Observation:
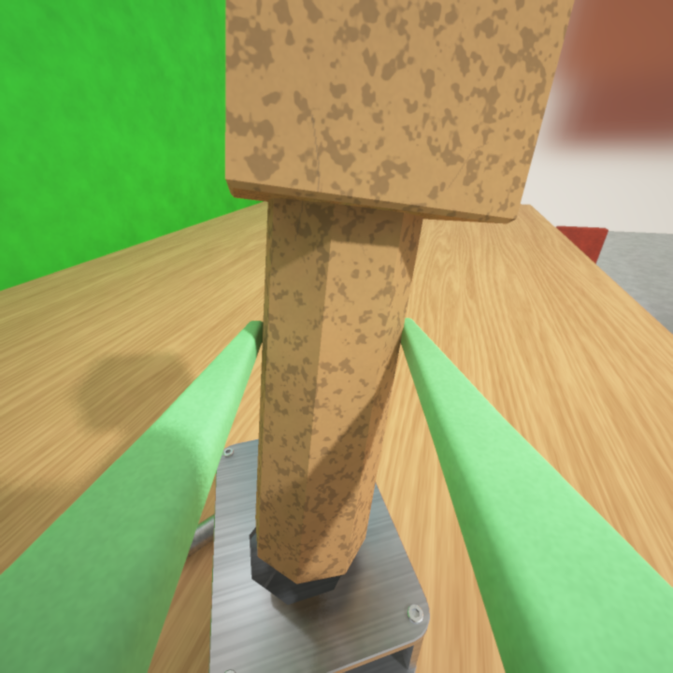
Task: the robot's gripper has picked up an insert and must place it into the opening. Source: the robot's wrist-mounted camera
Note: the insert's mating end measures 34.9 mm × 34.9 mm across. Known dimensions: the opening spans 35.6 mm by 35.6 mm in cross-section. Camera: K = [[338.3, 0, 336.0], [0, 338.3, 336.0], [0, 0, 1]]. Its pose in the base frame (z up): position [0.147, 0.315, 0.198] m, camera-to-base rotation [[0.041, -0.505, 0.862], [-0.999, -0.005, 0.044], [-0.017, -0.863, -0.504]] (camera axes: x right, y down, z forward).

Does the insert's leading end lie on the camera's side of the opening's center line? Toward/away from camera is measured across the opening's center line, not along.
yes
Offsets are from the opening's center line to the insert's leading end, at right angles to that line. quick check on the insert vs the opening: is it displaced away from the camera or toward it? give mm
toward the camera, 2.3 mm
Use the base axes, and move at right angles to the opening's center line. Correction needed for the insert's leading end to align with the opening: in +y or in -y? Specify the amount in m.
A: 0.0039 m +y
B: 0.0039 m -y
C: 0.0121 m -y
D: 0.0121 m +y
A
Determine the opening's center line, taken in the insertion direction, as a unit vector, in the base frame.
[0.00, 0.00, -1.00]
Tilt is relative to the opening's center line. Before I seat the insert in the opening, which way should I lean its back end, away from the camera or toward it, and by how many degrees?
Toward the camera, by 10 degrees.
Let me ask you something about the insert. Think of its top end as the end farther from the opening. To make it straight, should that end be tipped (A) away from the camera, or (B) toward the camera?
B
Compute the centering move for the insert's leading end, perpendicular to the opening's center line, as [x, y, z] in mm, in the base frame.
[1.5, 3.9, 0.0]
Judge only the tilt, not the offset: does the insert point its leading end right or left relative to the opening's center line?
left
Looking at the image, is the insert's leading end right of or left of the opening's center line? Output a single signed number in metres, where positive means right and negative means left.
0.0035
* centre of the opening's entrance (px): [301, 541]
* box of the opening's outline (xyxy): [249, 494, 352, 602]
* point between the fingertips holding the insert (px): [330, 327]
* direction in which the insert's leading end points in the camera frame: [-0.11, 0.94, 0.32]
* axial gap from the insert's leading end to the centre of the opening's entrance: 0.0110 m
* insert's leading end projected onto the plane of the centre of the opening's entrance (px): [311, 545]
